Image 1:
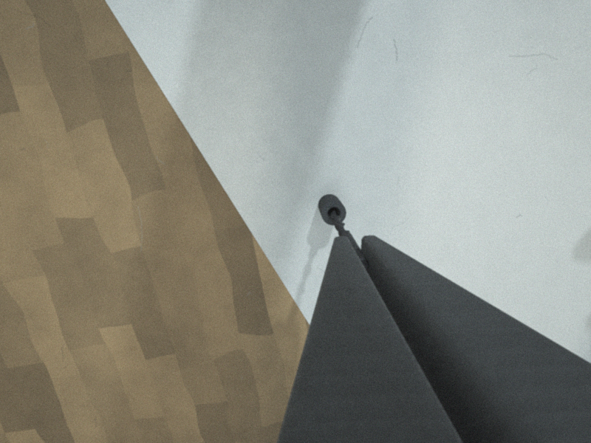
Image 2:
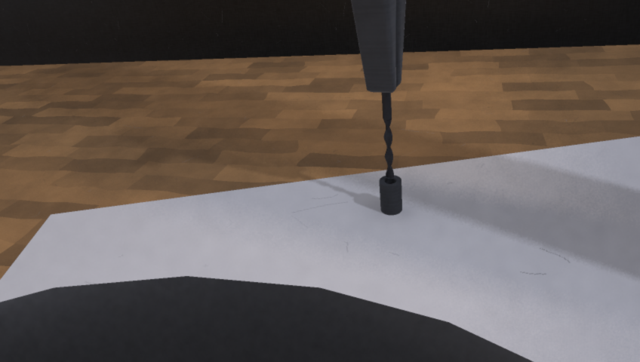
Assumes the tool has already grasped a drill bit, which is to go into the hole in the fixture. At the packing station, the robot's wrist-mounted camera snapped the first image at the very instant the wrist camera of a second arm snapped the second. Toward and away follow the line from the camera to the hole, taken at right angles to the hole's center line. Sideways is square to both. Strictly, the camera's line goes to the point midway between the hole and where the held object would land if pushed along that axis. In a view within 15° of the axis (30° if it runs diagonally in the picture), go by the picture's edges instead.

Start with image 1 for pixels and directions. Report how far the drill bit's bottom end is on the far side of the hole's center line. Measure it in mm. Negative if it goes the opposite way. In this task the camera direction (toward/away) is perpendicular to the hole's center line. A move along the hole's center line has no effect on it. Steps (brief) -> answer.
Image 1: leading end at [334, 215], hole at [333, 213]
Image 2: leading end at [389, 176], hole at [390, 180]
Let g be the gap along the axis, d the offset away from image 1's camera, and s the offset to the right in image 1
s ≈ -0.3 mm
In image 1 it looks 0.9 mm out along the axis: 0.27 g + 0.96 d = 0.9
In image 2 it looks 2.5 mm out along the axis: 0.85 g - 0.09 d - 0.51 s = 2.5
Solving: g = 2.8 mm, d = 0.2 mm
Answer: 0.2
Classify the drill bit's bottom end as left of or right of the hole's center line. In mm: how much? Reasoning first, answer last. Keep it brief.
Leading end at [334, 215], hole at [333, 213]
Gap along the axis ≈ 2.7 mm
Pushed straight in, it lands at [333, 213]
Its miss has a component of 0.4 px left
Scale that way ≈ 1.74 px/mm
Offset = 0.4 / 1.74 = 0.2 mm
Answer: Left, 0.2 mm
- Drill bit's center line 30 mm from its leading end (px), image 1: [342, 230]
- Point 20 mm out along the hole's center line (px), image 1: [338, 222]
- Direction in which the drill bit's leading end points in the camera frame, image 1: [-0.02, -0.26, 0.97]
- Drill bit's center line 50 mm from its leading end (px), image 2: [386, 104]
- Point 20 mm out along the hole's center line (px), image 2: [389, 153]
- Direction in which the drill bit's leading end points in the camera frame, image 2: [0.11, 0.86, 0.50]
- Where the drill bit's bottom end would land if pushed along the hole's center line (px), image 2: [390, 180]
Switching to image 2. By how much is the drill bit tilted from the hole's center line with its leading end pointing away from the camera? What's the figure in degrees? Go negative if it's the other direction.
0
